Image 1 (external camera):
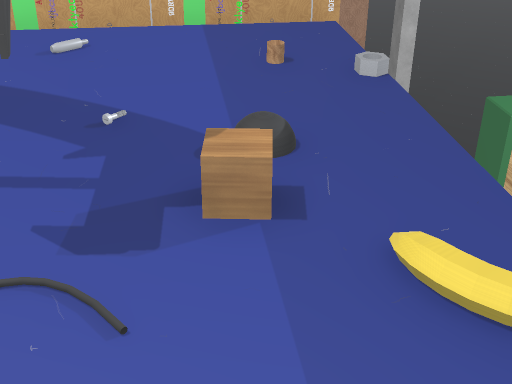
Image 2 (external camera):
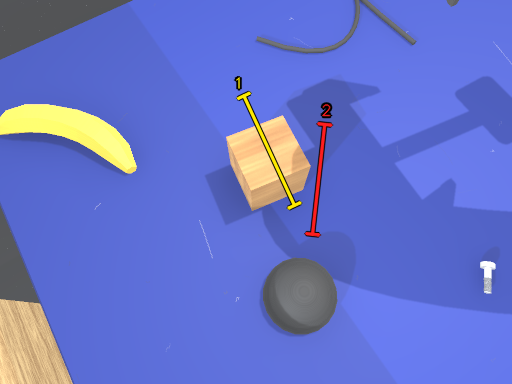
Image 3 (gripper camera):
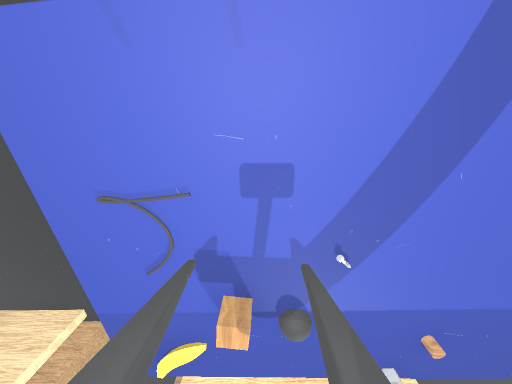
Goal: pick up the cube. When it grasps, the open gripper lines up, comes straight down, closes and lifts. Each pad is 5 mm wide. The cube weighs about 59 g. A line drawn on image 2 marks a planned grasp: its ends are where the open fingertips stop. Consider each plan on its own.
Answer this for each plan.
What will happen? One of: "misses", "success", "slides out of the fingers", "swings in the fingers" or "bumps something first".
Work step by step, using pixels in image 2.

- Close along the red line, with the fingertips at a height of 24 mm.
Open fingertips: (312, 234) and (324, 124)
Way in: clear.
Between the pads: nothing. They close 7 mm to the side of it.
Answer: misses

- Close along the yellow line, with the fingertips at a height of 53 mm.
Open fingertips: (243, 95) and (294, 205)
Way in: clear.
Between the pads: nothing. They close 7 mm short of it.
Answer: misses
